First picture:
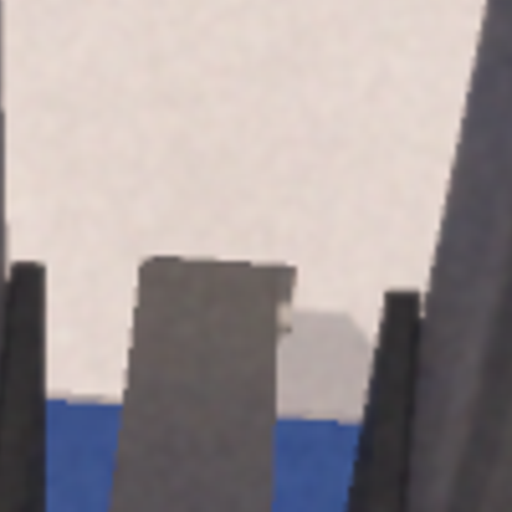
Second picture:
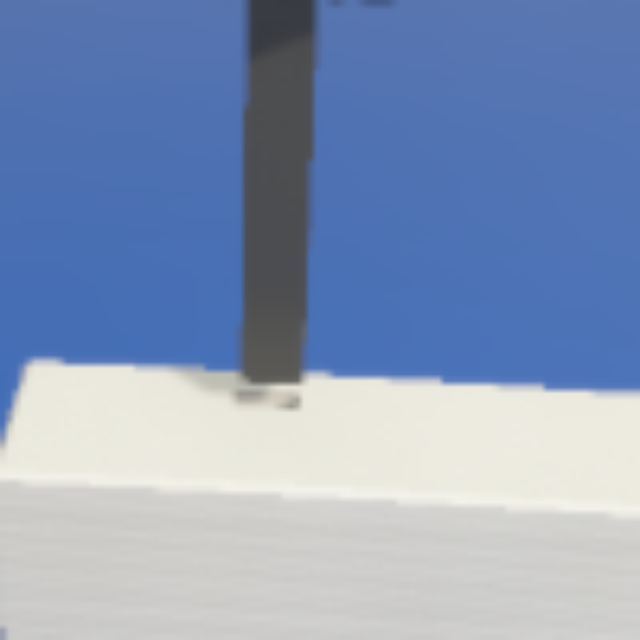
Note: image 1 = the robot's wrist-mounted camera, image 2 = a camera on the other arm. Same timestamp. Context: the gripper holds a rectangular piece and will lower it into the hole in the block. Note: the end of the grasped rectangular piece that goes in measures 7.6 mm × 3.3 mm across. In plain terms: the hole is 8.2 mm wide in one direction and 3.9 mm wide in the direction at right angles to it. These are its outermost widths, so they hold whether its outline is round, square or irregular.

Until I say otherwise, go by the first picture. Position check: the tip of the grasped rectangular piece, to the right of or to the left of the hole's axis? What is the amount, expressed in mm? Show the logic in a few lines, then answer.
Leading end at (207, 292), hole at (221, 295)
Gap along the axis ≈ 4.6 mm
Pushed straight in, it lands at (210, 260)
Its miss has a component of 13.7 px left
Scale that way ≈ 17.92 px/mm
Offset = 13.7 / 17.92 = 0.8 mm
Answer: 0.8 mm left
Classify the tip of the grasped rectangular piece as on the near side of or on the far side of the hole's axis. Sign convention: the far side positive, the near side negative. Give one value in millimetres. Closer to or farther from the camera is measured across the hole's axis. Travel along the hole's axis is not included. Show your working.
The first picture: leading end at (207, 292), hole at (221, 295)
The second picture: leading end at (272, 376), hole at (266, 399)
Let g be the gap along the axis, d the offset away from the first picture's camera, and s the offset to the right in the first picture
s ≈ -0.8 mm
In the first picture it looks -0.1 mm out along the axis: 0.37 g + 0.93 d + 0.01 s = -0.1
In the second picture it looks 2.8 mm out along the axis: 0.84 g + 0.53 d + 0.02 s = 2.8
Solving: g = 4.6 mm, d = -1.9 mm
Answer: -1.9
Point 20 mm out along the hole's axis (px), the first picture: (207, 451)
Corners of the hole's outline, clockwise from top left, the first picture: (151, 255), (297, 265), (290, 335), (146, 324)
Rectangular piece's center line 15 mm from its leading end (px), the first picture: (198, 408)
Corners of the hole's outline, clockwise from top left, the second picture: (234, 388), (300, 392), (298, 409), (232, 405)
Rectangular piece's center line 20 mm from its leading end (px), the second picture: (276, 230)
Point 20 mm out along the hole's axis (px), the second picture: (270, 256)
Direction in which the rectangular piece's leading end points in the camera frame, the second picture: [-0.03, 0.76, 0.65]
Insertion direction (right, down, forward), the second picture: [-0.03, 0.76, 0.64]
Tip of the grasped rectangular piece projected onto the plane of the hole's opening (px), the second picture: (271, 407)
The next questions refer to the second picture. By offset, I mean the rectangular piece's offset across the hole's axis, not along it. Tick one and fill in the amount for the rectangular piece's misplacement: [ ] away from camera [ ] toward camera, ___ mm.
Toward camera, 1.9 mm
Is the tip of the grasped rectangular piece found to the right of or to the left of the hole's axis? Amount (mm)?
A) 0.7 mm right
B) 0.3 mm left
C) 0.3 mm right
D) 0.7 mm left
A
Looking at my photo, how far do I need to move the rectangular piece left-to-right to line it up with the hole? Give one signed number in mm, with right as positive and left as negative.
-0.7 mm
